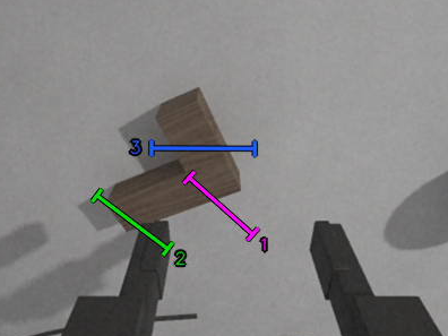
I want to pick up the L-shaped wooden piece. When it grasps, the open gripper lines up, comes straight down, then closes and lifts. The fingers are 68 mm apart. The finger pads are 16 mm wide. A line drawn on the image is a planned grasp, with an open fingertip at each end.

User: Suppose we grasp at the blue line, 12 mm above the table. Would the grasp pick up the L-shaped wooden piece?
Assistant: Yes
